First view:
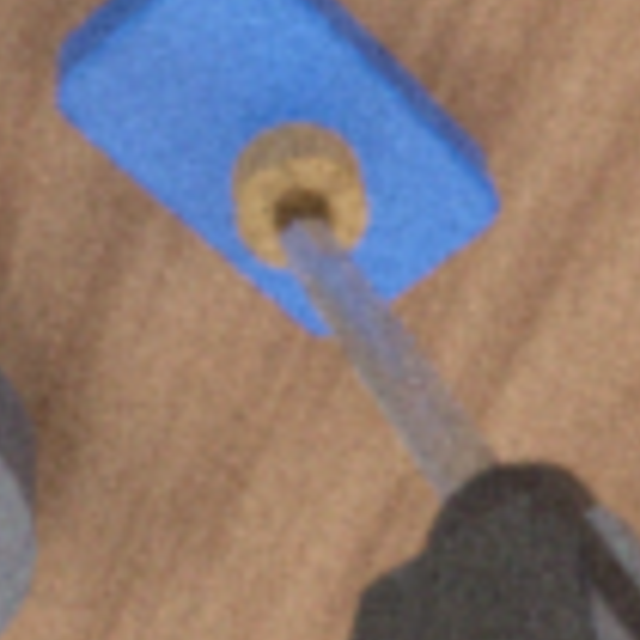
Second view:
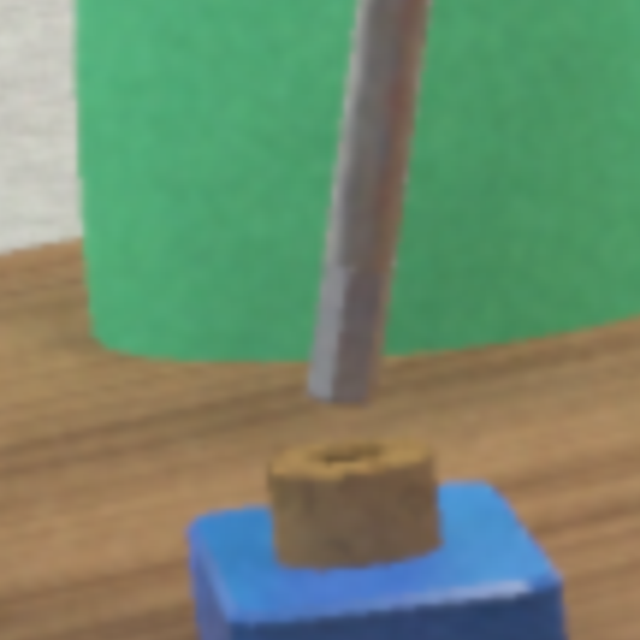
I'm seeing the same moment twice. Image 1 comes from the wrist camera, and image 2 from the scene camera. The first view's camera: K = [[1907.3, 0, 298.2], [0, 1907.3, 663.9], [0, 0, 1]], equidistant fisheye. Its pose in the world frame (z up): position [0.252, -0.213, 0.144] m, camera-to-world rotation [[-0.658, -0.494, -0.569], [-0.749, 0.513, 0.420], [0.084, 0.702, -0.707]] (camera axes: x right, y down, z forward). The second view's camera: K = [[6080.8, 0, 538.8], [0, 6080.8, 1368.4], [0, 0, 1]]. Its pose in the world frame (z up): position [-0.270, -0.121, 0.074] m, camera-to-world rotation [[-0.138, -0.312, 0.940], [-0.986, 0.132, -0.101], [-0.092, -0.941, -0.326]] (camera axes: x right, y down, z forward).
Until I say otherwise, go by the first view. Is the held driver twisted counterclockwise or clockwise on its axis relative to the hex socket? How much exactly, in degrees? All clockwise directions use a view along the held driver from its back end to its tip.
Hard to tell from this view: somewhere between 12° clockwise and 18° counterclockwise. I'd look again from closer, or from another side.
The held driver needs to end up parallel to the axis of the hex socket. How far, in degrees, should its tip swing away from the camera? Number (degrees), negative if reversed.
-8
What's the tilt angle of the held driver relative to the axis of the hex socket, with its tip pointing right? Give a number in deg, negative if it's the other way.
-11
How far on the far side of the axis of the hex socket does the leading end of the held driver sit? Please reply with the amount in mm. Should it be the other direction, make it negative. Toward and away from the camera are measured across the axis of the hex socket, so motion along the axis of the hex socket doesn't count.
0.1
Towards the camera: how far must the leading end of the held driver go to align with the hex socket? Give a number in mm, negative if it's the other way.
0.1
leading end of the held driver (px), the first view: [304, 241]
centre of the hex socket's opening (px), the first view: [302, 217]
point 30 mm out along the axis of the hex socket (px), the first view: [334, 411]
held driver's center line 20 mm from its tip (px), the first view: [367, 330]
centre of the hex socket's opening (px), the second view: [349, 453]
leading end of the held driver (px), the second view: [340, 401]
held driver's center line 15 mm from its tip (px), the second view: [368, 196]
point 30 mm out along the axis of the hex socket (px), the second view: [306, 41]
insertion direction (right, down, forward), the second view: [0.09, 0.94, 0.33]
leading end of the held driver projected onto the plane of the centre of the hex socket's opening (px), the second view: [346, 454]
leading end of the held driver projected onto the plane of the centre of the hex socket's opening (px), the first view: [301, 219]
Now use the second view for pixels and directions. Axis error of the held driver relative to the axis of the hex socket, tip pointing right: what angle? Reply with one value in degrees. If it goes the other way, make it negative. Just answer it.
-14
